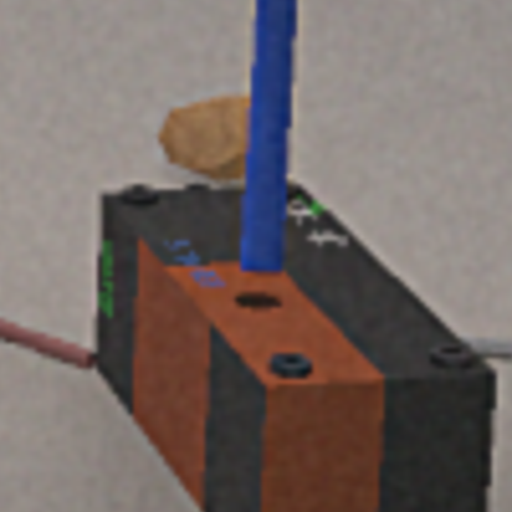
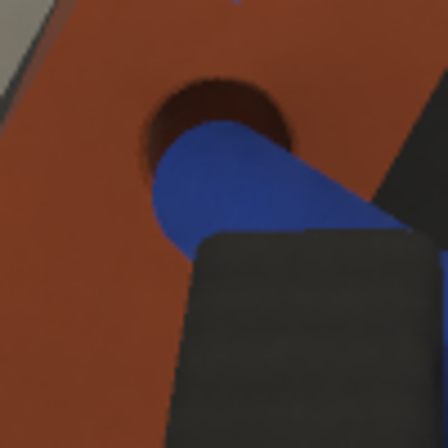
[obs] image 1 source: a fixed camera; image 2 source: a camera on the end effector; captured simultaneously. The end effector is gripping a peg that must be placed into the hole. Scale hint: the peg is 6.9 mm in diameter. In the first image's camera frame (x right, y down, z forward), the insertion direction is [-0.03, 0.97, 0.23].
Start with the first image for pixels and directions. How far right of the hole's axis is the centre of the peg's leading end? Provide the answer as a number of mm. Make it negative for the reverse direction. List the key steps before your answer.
Tip at (261, 271), hole at (258, 300)
Gap along the axis ≈ 4.8 mm
Pushed straight in, it lands at (259, 299)
Its miss has a component of 1.7 px right
Scale that way ≈ 6.14 px/mm
Offset = 1.7 / 6.14 = 0.3 mm
=> 0.3
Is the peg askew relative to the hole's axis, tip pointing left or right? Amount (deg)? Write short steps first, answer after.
Tip at (261, 271)
30 mm back along its center line: (271, 89)
If it were straight, that would be at (270, 94)
The difference has a component of 1.1 px right
At about 6.16 px/mm, that's 1.1 / 6.16 = 0.2 mm
Its tail end leans asin(0.2 / 30) = 0° that way
=> 0°
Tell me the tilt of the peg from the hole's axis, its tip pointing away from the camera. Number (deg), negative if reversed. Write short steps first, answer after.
If it were straight, the peg would be seen about 71° from end-on
It's seen about 95° from end-on
Its tail end leans 95 - 71 = 24° farther from the camera, so its tip points closer to the camera
=> -24
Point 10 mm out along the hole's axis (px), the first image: (261, 242)
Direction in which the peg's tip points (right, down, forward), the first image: [-0.08, 0.98, -0.19]
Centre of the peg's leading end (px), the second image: (218, 190)
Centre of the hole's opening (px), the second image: (218, 153)
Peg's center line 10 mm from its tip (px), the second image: (257, 219)
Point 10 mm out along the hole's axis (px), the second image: (194, 239)
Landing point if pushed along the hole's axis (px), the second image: (228, 150)
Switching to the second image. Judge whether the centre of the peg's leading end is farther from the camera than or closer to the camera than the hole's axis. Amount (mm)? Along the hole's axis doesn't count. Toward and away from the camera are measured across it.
0.3 mm closer
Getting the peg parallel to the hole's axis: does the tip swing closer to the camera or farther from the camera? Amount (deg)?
21° closer
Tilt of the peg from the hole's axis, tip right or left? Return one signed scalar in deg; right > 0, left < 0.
-13
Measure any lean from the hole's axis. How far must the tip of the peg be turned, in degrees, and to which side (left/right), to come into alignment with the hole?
13 degrees, right
